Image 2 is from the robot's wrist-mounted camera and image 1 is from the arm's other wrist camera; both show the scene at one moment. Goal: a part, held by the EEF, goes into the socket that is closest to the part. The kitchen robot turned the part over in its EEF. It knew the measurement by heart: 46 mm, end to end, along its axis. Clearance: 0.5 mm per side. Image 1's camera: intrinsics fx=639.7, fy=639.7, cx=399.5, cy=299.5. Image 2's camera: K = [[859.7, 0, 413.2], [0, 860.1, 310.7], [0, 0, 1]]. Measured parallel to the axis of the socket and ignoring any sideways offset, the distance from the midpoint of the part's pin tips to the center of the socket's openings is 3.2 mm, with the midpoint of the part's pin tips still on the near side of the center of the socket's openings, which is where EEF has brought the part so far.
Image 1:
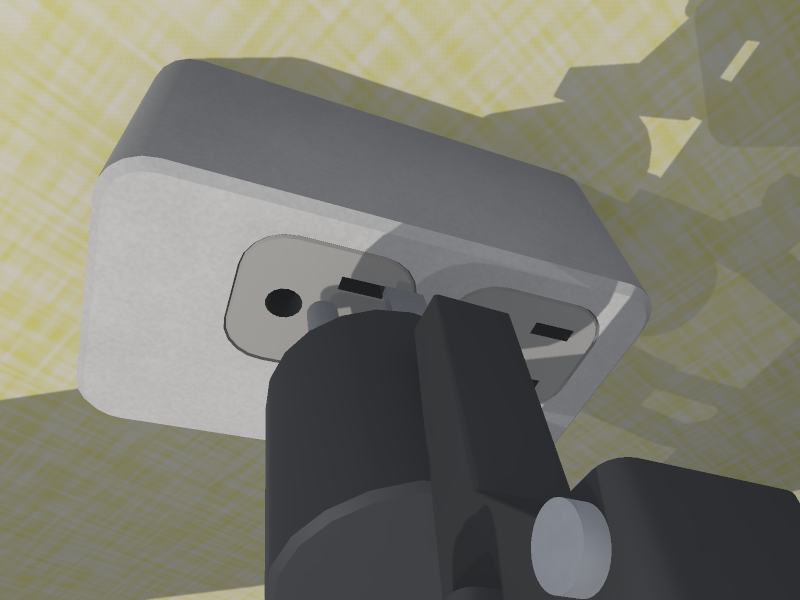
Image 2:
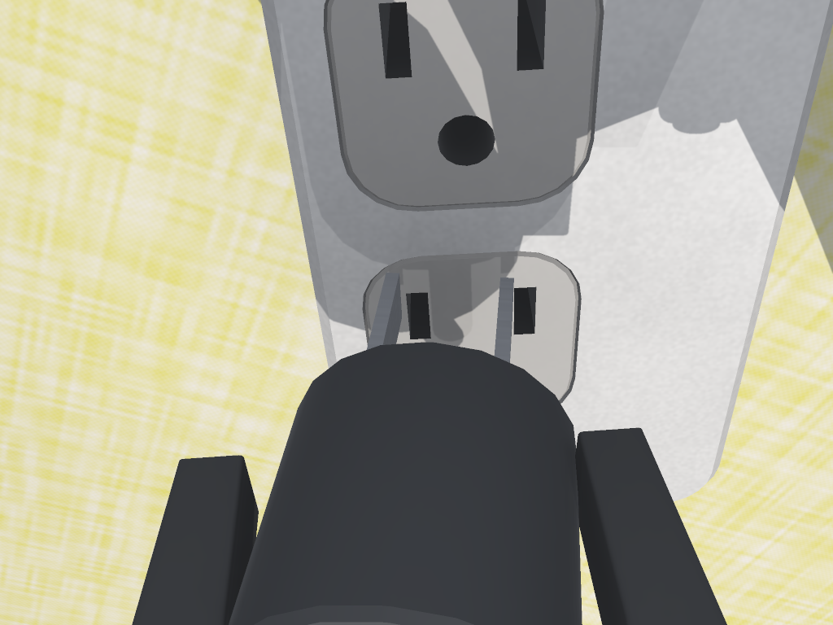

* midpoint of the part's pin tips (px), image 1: (358, 319)
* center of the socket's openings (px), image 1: (319, 311)
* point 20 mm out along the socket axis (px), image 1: (319, 404)
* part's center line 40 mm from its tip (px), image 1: (401, 534)
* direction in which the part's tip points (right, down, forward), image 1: [-0.17, -0.54, 0.82]
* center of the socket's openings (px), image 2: (472, 345)
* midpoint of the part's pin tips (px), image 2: (450, 330)
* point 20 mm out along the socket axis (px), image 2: (481, 473)
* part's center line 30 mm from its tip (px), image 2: (420, 544)
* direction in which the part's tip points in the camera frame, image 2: [0.12, -0.62, 0.77]
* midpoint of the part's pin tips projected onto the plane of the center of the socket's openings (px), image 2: (449, 312)
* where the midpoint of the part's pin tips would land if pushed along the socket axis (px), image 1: (357, 306)
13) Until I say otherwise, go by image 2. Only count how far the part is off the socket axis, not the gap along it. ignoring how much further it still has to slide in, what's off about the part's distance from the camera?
it's too close
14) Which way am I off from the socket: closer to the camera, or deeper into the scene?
Closer to the camera.
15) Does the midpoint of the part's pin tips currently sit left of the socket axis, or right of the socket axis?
left
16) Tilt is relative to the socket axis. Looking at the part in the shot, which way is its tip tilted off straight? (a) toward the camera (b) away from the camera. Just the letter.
b
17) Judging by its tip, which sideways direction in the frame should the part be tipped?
Left
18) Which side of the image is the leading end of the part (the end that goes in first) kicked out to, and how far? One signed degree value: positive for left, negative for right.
-6.7°
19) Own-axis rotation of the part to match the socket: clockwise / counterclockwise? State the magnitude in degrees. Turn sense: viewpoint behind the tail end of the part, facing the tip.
counterclockwise, 1.5°
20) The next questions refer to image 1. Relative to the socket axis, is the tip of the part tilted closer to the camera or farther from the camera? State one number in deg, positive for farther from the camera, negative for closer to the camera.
+5.7
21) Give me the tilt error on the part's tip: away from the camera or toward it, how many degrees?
Away from the camera, 5.7°
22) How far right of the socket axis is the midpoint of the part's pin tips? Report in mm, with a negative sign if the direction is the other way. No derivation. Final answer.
+6.0
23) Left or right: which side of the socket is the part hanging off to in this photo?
right
